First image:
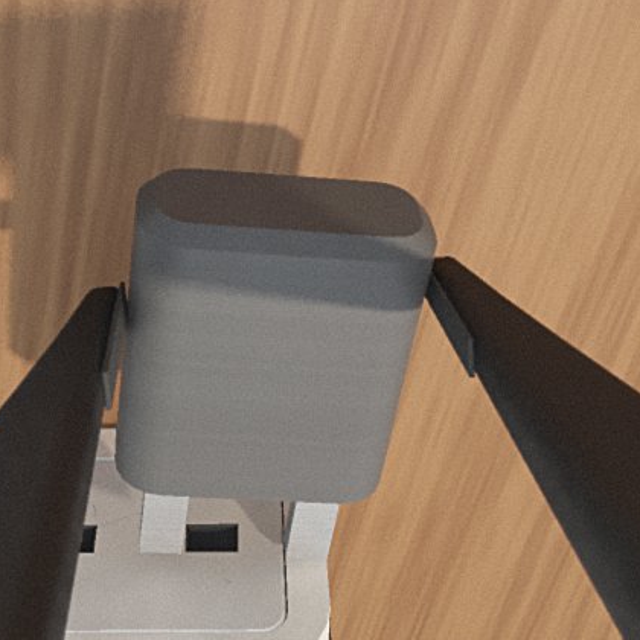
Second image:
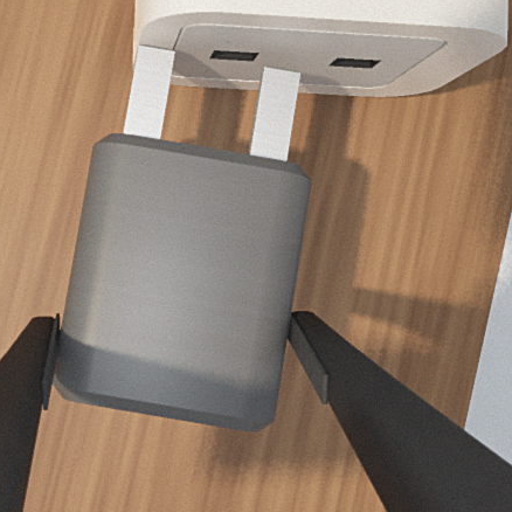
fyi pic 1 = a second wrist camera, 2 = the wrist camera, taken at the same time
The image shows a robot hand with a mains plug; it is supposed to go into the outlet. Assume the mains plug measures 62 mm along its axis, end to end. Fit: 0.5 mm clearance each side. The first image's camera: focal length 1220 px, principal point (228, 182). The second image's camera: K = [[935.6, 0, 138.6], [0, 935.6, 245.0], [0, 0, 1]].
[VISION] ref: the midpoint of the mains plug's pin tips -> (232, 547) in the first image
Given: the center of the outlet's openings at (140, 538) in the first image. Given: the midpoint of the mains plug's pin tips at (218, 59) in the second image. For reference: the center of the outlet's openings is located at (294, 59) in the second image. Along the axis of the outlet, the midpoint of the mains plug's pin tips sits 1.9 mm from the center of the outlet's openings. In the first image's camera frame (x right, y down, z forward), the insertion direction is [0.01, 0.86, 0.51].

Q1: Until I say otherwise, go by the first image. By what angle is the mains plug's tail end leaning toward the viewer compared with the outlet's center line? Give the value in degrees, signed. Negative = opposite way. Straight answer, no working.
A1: 0.7
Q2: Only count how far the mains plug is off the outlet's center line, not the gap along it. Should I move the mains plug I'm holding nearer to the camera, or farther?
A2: I should move it farther.
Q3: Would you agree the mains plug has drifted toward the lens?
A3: Yes
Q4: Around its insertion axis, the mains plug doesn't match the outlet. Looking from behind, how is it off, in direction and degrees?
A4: Counter-clockwise by 3.1°
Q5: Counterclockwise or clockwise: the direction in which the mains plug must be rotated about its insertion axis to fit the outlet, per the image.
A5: clockwise
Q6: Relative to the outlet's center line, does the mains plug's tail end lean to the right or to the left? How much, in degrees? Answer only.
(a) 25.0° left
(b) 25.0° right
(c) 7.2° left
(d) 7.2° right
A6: d
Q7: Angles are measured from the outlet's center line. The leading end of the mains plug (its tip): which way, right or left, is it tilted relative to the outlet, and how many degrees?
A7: Left, 7.2°
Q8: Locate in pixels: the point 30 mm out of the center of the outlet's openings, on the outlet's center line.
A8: (129, 388)
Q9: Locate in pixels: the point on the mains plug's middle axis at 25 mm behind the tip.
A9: (252, 423)
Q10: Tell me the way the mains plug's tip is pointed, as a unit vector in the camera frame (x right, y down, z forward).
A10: [-0.11, 0.85, 0.51]
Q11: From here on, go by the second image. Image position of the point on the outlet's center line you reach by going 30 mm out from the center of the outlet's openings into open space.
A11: (289, 225)
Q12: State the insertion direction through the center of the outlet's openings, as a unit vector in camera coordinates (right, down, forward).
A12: [0.04, -1.00, 0.06]
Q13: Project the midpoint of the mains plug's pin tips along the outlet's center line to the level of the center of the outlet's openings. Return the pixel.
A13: (219, 49)
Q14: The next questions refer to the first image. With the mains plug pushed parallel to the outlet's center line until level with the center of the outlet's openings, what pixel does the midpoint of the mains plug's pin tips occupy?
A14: (232, 556)
